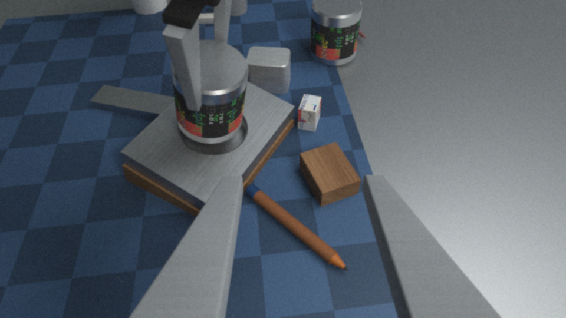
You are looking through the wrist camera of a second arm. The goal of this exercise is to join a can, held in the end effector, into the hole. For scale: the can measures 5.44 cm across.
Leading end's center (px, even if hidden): [209, 118]
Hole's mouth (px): [213, 126]
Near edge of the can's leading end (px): [210, 142]
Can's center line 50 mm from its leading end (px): [210, 76]
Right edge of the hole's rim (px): [245, 126]
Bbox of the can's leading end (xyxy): [179, 95, 239, 142]
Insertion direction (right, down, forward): [-0.14, 0.55, 0.82]
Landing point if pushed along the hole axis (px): [210, 124]
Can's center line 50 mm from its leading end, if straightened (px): [208, 75]
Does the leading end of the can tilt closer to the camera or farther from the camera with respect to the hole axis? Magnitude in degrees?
Farther, 2°
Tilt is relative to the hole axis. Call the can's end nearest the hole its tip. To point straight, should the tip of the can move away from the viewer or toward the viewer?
toward
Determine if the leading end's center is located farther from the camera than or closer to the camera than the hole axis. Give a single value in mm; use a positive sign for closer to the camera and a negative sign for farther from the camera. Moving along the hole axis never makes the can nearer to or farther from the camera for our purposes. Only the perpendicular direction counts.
-2.3
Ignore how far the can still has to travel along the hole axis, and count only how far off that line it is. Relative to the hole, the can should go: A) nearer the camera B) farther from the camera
A
